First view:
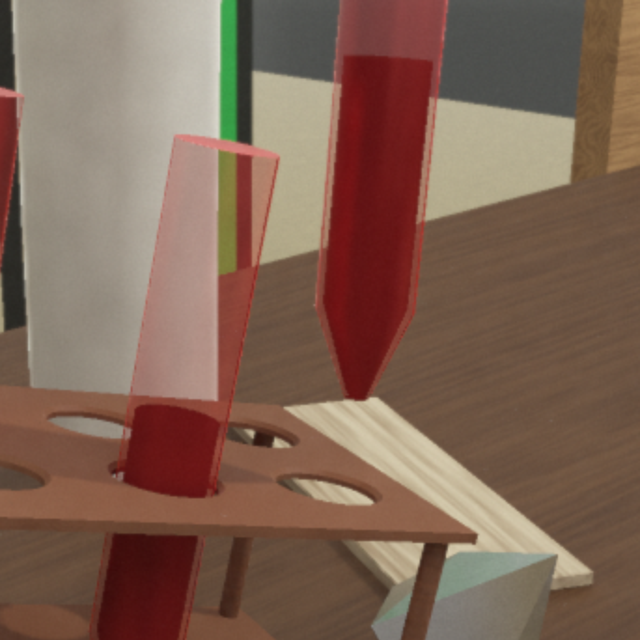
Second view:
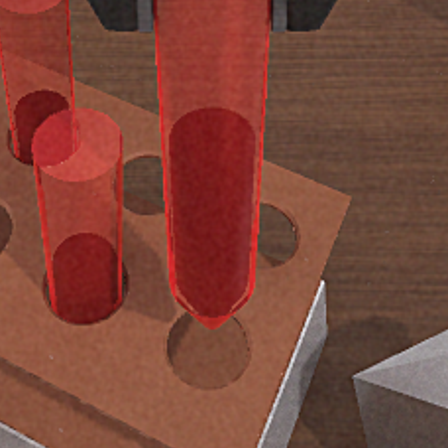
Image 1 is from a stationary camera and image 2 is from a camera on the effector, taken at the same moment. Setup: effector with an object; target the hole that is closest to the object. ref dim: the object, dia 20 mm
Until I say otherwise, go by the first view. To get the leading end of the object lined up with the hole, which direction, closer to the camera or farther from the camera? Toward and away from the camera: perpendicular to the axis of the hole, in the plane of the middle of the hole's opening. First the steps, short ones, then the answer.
The first view: tip at (356, 398), hole at (326, 485)
The second view: tip at (212, 320), hole at (207, 343)
Let g be the gap along the axis, d the offset away from the first view's camera, and s the offset to the right in the first view
s ≈ 2.0 mm
In the first view it looks 18.6 mm out along the axis: 0.97 g + 0.26 d = 18.6
In the second view it looks 0.0 mm across the axis (right is positive): 0.74 d + 0.68 s = 0.0
Solving: g = 19.7 mm, d = -1.8 mm
So: Farther
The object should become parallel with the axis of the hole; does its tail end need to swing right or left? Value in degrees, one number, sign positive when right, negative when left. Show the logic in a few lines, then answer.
Tip at (356, 398)
50 mm back along its center line: (380, 142)
If it were straight, that would be at (412, 146)
The difference has a component of 31.9 px left
At about 5.19 px/mm, that's 31.9 / 5.19 = 6.1 mm
Its tail end leans asin(6.1 / 50) = 7° that way, so its tip points right
So: 7
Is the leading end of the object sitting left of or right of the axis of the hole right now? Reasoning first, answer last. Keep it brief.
Tip at (356, 398), hole at (326, 485)
Gap along the axis ≈ 19.7 mm
Pushed straight in, it lands at (335, 489)
Its miss has a component of 9.7 px right
Scale that way ≈ 4.81 px/mm
Offset = 9.7 / 4.81 = 2.0 mm
So: Right
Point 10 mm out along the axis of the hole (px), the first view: (336, 439)
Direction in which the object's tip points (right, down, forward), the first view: [-0.06, 0.92, 0.38]
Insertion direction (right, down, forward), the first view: [-0.19, 0.91, 0.38]
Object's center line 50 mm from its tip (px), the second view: (212, 189)
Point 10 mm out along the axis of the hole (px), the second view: (210, 327)
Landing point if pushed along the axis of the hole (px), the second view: (206, 353)
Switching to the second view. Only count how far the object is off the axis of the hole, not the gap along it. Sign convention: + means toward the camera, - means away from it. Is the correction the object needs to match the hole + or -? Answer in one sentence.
The correction is -.
